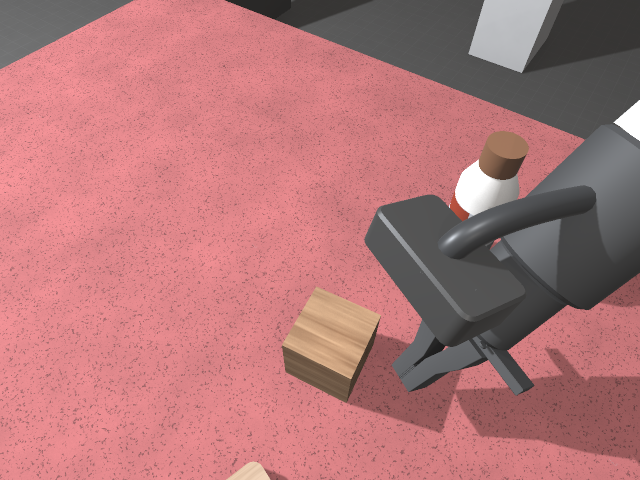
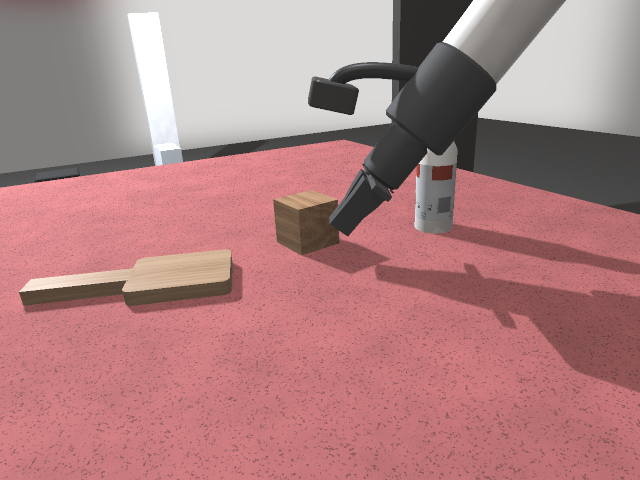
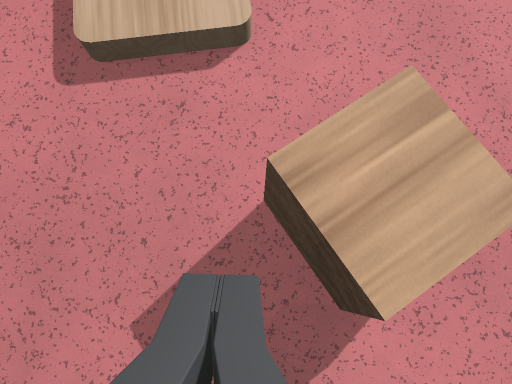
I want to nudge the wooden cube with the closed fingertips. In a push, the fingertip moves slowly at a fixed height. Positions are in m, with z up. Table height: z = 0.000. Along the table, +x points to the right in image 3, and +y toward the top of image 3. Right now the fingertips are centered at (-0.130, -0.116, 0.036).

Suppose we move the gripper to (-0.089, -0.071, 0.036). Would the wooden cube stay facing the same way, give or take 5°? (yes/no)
no

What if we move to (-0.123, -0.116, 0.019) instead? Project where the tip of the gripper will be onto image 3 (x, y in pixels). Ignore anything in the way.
(248, 304)

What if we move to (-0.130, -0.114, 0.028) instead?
(223, 300)

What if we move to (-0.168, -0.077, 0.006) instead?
(134, 200)
